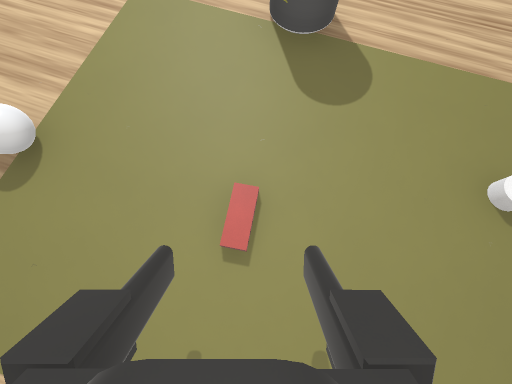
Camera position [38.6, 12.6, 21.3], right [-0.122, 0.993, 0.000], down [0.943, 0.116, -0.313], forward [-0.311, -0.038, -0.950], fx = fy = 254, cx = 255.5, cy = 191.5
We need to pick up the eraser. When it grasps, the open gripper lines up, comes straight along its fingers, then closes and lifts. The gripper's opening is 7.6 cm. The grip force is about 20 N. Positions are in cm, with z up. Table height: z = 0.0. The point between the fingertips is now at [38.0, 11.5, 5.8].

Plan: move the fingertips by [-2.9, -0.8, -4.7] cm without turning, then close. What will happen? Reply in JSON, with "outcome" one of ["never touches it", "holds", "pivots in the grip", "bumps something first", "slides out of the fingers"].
{"outcome": "holds"}

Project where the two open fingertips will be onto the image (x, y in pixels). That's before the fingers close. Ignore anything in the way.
[190, 227] and [285, 227]

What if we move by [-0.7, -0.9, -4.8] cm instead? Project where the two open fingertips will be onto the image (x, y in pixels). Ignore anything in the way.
[184, 255] and [281, 255]

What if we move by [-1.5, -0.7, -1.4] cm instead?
[175, 239] and [290, 239]

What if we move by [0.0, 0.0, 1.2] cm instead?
[167, 261] and [307, 261]

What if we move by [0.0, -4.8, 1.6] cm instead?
[76, 249] and [218, 250]

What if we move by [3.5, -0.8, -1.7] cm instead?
[157, 321] and [282, 322]

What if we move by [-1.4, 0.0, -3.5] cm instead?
[193, 244] and [296, 245]

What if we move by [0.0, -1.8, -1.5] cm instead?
[153, 260] and [270, 260]
